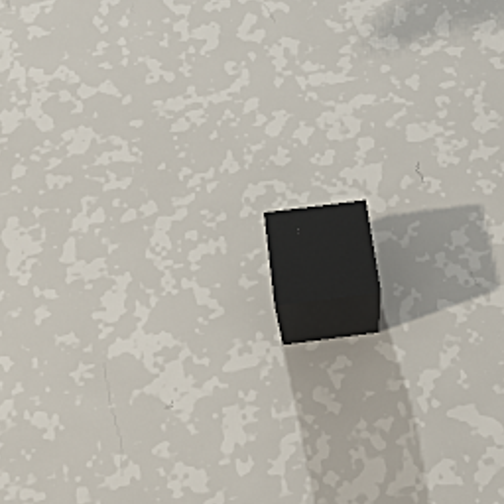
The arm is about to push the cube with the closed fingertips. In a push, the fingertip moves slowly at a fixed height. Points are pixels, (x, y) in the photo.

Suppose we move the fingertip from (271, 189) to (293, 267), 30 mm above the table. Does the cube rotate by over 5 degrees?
Yes.
